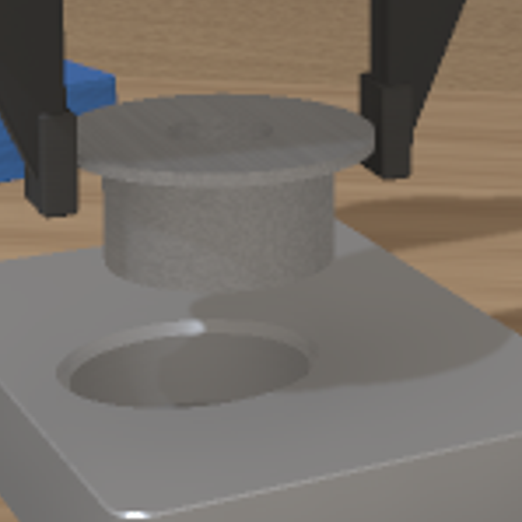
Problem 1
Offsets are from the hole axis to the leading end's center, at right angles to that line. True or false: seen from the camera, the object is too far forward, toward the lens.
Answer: True

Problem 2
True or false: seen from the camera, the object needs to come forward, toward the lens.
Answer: False

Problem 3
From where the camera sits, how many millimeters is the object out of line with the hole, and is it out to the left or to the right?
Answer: 5 mm, to the right

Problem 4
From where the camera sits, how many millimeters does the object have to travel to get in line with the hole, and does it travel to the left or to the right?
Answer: 5 mm, to the left

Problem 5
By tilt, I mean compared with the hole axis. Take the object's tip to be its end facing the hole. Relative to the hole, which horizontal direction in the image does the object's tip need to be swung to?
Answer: Right

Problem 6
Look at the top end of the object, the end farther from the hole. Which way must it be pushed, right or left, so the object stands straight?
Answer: Left
